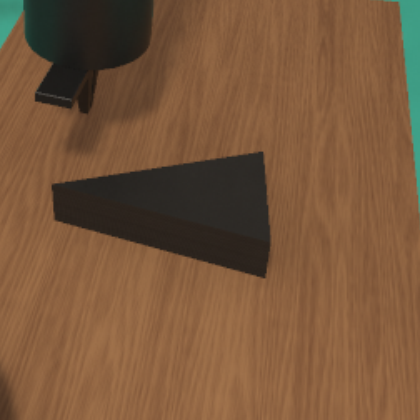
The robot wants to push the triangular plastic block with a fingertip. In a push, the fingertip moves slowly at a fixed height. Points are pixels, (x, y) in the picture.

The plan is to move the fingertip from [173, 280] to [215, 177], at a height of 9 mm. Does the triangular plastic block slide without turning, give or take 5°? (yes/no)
no
